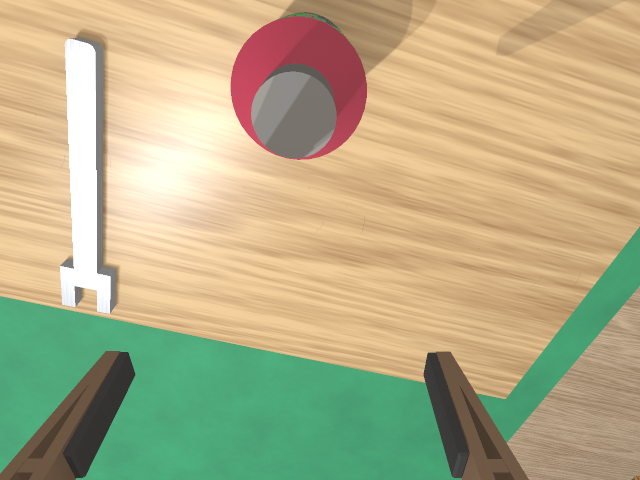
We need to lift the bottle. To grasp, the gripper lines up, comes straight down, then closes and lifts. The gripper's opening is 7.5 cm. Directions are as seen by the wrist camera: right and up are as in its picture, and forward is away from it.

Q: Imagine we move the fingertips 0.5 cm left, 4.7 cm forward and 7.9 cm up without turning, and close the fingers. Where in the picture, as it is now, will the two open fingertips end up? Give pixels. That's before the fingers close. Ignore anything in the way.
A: (178, 111) and (380, 112)

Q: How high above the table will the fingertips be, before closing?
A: 11.0 cm

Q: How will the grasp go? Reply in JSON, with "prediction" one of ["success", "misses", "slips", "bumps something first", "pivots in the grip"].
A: {"prediction": "success"}

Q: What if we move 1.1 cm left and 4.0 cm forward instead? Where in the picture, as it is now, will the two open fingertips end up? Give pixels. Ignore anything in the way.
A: (153, 328) and (364, 328)

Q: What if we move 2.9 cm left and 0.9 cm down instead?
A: (21, 398) and (313, 398)

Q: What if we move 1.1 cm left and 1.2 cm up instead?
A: (89, 316) and (381, 317)

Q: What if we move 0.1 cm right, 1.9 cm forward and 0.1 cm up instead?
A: (164, 338) and (411, 339)
